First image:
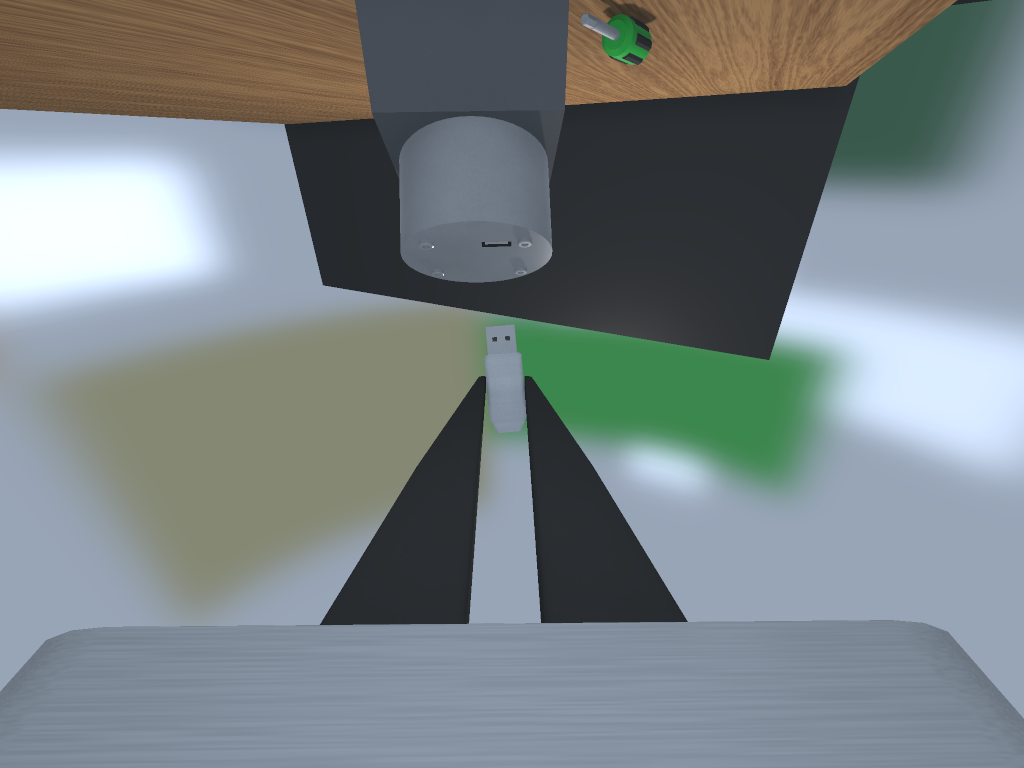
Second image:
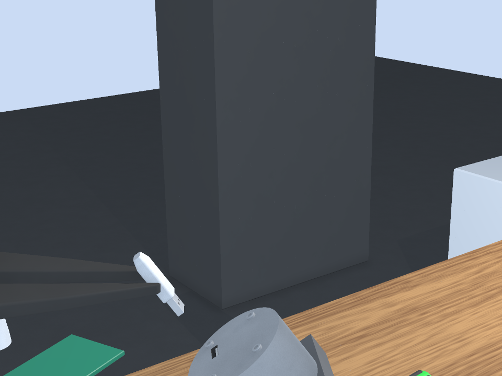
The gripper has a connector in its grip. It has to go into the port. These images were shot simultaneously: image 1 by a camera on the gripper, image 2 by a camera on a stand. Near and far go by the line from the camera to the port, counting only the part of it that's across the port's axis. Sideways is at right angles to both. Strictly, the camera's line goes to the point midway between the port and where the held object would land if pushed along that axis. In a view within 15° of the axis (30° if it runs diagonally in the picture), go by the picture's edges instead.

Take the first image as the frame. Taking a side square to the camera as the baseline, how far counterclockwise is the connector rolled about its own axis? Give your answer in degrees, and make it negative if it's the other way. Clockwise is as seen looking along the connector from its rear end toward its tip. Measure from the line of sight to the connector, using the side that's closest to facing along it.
0
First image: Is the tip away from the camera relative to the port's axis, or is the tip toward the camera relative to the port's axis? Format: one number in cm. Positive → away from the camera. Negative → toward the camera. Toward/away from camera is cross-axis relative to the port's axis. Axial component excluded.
0.07
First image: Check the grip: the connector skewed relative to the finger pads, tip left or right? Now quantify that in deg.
left, 5°
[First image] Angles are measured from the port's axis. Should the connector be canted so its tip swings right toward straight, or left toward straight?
Right
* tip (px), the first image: [499, 326]
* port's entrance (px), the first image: [496, 244]
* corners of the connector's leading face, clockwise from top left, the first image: [485, 326], [514, 323], [514, 326], [485, 328]
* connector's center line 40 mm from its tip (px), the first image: [508, 422]
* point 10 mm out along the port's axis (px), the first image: [497, 267]
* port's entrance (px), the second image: [214, 351]
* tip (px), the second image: [181, 310]
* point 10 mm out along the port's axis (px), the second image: [205, 340]
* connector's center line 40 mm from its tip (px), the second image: [140, 260]
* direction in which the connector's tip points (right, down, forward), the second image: [0.58, 0.77, 0.26]
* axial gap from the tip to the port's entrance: 3.50 cm
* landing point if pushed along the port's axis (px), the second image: [215, 351]
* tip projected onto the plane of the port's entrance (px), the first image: [496, 245]
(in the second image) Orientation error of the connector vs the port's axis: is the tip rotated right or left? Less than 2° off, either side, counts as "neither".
neither
